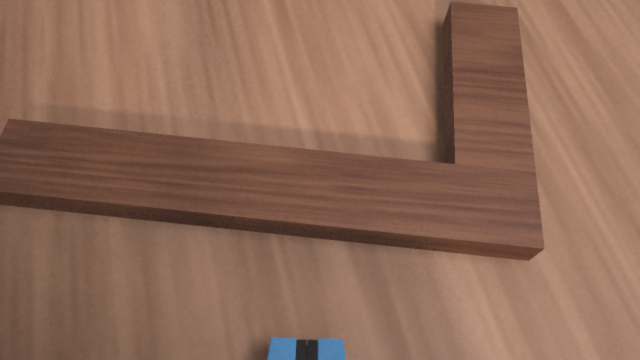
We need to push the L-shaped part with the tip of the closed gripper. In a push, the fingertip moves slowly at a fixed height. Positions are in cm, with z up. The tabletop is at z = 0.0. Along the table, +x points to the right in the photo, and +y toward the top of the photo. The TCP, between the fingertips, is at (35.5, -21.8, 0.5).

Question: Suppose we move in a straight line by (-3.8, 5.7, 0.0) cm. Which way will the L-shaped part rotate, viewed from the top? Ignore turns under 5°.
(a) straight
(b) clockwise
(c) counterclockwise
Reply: b
